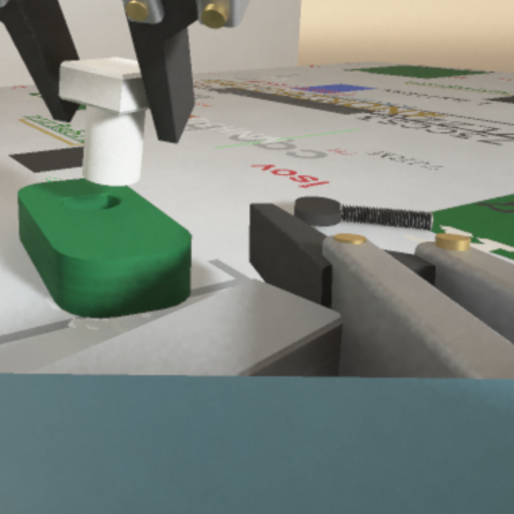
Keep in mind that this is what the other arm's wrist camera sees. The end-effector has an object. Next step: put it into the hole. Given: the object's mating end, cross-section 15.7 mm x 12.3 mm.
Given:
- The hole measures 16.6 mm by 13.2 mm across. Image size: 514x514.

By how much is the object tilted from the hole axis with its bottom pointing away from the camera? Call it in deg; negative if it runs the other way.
4
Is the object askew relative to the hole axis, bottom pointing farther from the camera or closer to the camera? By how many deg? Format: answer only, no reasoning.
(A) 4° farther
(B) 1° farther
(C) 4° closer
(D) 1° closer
A
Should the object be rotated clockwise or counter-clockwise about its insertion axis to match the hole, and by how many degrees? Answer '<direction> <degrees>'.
clockwise 28
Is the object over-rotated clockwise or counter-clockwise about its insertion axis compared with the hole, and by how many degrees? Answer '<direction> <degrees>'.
counter-clockwise 28
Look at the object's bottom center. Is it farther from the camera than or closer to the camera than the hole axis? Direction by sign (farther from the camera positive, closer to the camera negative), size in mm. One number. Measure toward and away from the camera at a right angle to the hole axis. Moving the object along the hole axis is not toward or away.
-4.9
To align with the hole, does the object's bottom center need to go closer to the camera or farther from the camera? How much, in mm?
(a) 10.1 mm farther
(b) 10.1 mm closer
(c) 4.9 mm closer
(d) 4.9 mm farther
d
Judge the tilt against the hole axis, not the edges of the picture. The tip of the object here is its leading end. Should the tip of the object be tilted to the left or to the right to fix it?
The tip should be tilted to the right.
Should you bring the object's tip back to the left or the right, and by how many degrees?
The right, 5°
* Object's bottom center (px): (110, 175)
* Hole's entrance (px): (90, 200)
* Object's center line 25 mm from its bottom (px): (117, 83)
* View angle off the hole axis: 72°
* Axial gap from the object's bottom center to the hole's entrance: 8.5 mm
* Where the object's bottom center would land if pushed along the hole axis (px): (110, 205)
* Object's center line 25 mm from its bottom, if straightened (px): (110, 82)
